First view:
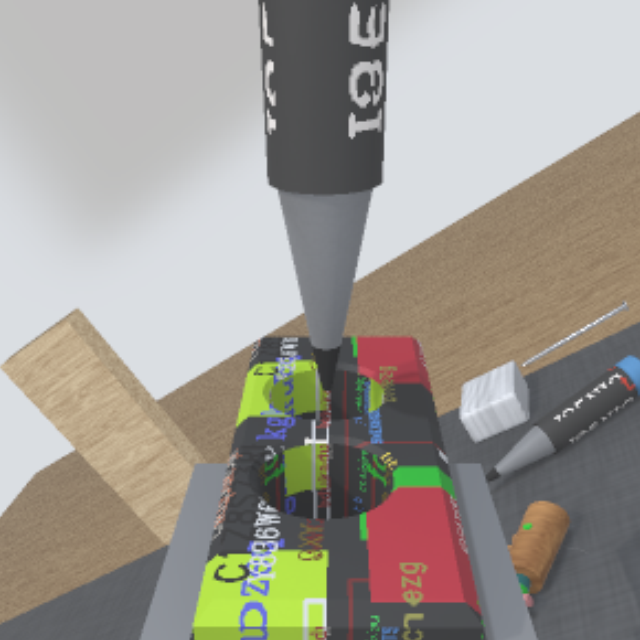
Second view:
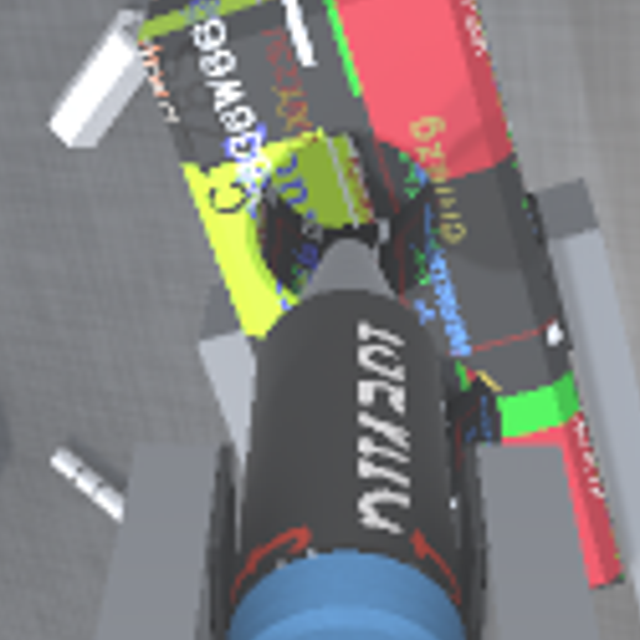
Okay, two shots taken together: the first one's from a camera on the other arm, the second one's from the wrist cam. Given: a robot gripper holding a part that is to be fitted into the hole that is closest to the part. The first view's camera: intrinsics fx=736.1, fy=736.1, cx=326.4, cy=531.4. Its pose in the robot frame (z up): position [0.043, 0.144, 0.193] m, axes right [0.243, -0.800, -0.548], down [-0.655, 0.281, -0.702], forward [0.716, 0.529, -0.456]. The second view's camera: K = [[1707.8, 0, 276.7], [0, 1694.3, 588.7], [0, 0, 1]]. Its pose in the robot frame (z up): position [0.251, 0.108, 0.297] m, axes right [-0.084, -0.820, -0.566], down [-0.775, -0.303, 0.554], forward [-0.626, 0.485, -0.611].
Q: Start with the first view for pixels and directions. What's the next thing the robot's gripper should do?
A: It's lined up and straight, so push it straight in.
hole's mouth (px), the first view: (326, 389)
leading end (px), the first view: (326, 388)
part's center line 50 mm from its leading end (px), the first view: (324, 76)
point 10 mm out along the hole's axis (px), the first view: (326, 338)
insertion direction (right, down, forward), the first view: [0.01, 0.79, 0.61]
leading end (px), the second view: (348, 230)
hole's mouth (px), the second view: (348, 229)
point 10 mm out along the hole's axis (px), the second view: (348, 264)
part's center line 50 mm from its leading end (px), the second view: (347, 443)
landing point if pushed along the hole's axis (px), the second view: (348, 229)
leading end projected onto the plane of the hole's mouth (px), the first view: (326, 389)

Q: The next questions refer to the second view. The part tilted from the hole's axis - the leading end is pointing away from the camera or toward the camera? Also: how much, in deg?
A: 0 degrees
